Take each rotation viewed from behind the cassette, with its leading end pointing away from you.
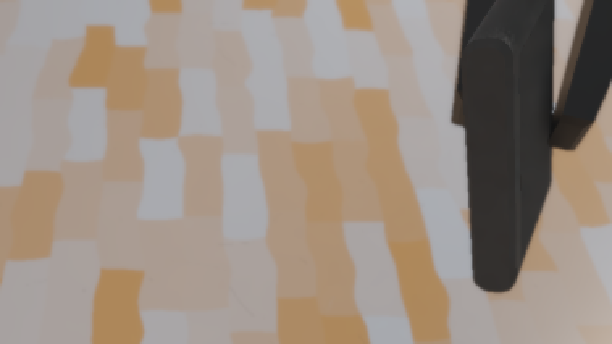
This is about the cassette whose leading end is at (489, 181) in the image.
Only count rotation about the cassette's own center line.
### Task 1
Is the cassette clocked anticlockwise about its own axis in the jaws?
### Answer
no
